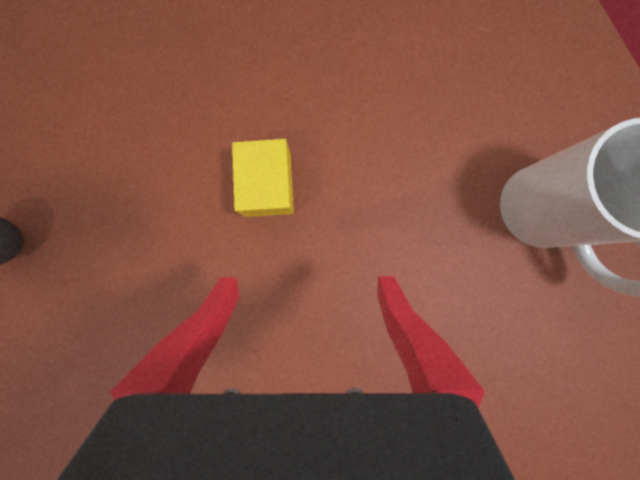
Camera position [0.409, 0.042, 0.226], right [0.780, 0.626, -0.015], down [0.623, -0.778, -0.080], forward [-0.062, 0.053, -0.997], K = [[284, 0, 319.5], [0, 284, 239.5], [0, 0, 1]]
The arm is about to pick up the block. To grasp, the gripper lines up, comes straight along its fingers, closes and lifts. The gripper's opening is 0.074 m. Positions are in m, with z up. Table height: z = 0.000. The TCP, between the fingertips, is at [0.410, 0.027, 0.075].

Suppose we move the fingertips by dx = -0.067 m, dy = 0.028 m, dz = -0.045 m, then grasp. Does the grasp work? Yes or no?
Yes

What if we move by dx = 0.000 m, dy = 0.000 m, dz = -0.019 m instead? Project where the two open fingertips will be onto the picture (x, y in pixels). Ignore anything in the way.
[247, 284] and [371, 283]

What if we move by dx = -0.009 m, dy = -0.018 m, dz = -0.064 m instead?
[239, 291] and [337, 290]

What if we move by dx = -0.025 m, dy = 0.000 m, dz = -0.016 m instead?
[213, 257] and [338, 256]

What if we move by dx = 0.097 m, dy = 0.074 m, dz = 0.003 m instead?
[473, 293] and [619, 292]

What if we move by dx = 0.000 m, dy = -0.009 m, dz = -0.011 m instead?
[233, 298] and [363, 297]

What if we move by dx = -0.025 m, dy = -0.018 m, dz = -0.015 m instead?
[192, 281] and [318, 280]

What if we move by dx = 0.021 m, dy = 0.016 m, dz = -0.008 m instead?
[290, 287] and [423, 286]
